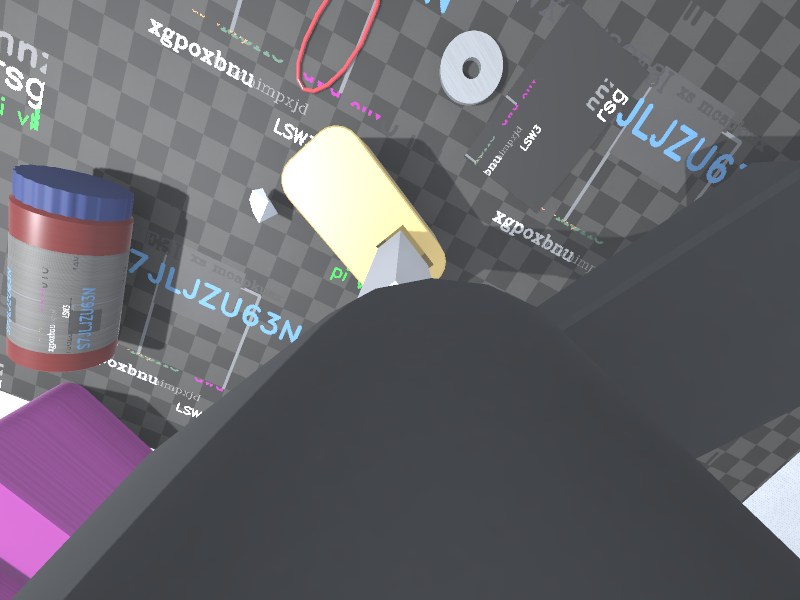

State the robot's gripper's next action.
It's lined up and straight, so push it straight in.
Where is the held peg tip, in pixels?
(403, 256)
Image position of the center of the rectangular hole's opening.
(405, 255)
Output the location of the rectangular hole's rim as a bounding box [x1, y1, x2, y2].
[375, 224, 433, 284]
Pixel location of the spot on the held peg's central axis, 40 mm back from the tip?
(402, 277)
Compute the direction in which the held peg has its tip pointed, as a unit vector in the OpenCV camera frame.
[0.01, -0.34, 0.94]
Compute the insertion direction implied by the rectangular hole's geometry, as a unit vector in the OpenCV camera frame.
[0.01, -0.34, 0.94]
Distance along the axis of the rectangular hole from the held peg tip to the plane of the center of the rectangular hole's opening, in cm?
Hard to tell from nearly end-on: probably 0.00 to 0.70 cm. A side view would help.
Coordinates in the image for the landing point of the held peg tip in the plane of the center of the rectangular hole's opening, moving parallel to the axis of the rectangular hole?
(403, 256)
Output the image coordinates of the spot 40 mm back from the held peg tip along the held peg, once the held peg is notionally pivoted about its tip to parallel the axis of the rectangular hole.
(402, 277)
